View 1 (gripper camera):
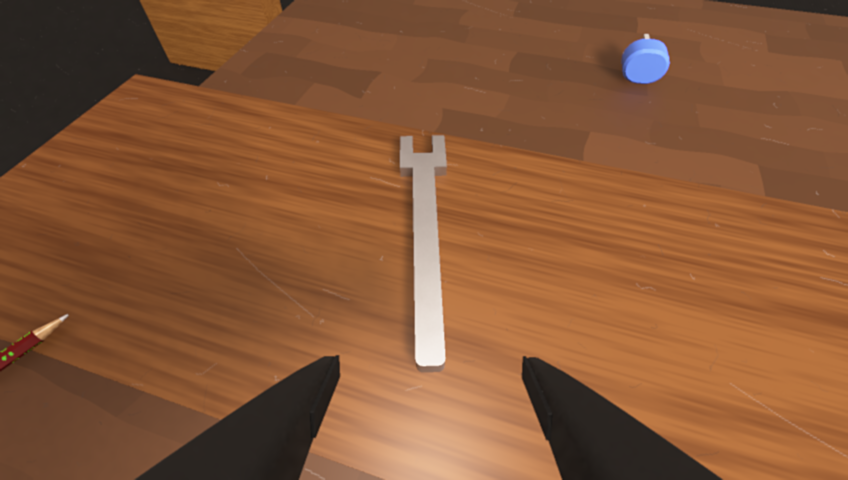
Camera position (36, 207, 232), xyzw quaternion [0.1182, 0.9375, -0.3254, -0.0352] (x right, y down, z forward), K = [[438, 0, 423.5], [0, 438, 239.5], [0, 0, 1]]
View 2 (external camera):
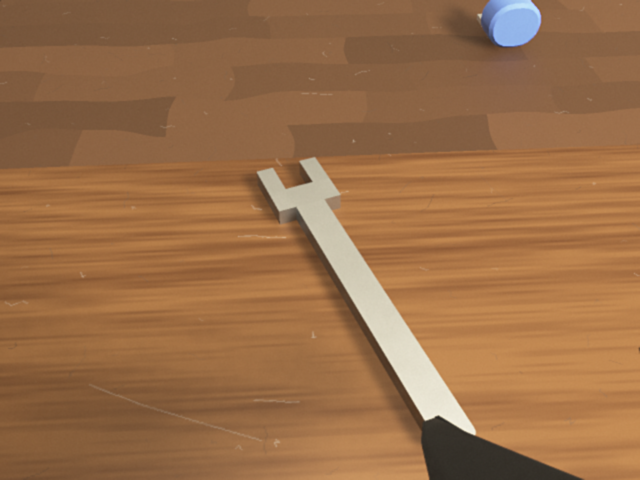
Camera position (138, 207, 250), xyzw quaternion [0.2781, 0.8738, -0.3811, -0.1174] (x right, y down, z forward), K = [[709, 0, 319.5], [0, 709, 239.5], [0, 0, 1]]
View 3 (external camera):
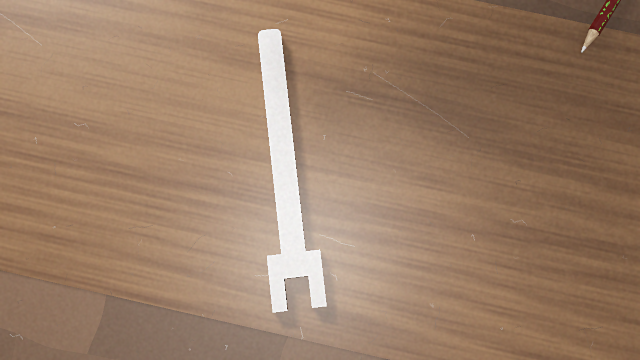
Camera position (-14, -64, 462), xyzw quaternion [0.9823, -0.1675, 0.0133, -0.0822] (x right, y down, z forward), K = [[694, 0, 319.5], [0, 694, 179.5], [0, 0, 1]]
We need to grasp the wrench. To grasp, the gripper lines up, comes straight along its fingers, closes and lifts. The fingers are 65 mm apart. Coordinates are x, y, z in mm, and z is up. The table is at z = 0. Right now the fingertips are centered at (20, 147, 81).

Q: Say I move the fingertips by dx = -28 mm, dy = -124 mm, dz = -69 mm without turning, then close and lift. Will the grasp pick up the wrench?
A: No

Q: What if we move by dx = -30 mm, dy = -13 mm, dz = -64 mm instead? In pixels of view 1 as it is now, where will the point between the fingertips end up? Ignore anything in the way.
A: (483, 378)

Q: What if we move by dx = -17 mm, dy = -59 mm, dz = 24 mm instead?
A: (433, 196)

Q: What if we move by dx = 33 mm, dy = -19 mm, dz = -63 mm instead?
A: (355, 397)

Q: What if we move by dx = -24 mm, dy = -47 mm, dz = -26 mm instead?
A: (454, 283)
